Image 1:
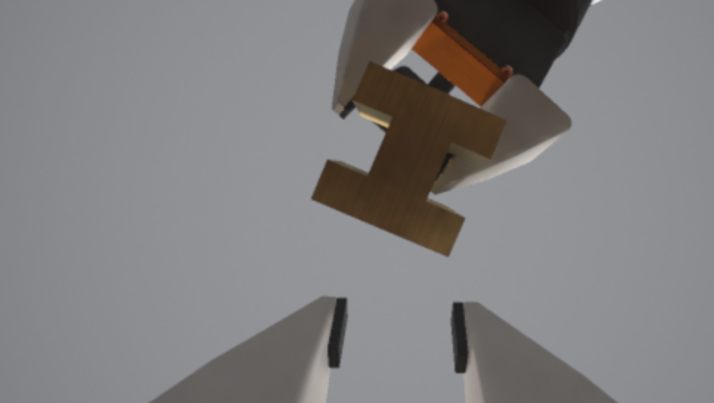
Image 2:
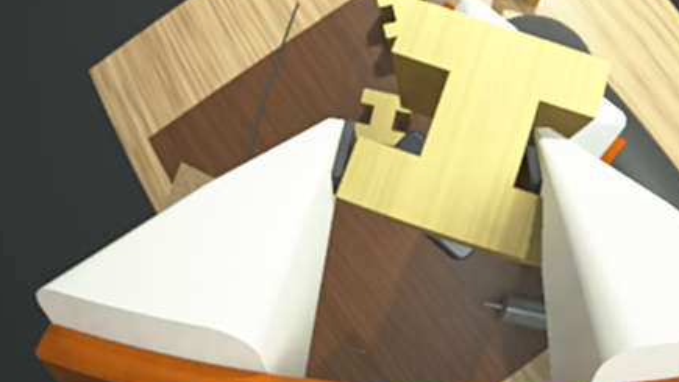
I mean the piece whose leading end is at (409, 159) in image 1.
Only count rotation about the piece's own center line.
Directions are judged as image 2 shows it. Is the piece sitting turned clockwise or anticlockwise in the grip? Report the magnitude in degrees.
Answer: clockwise, 17°
